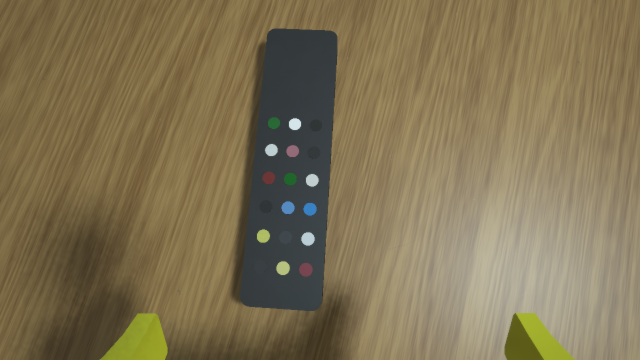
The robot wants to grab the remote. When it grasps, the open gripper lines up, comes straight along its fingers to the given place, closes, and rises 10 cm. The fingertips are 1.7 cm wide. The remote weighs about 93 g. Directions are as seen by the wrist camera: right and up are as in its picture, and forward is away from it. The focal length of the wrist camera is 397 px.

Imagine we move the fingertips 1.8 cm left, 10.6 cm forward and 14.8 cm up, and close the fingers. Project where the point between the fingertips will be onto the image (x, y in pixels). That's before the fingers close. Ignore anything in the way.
(296, 3)

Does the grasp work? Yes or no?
No

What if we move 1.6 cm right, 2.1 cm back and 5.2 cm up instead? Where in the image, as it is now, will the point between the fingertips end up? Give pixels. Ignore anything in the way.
(399, 159)

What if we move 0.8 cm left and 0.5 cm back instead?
(307, 338)

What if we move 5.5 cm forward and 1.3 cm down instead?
(330, 314)

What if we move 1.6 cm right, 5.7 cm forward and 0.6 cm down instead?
(364, 296)

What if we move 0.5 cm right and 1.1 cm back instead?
(353, 347)

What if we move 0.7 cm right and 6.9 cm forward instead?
(343, 276)
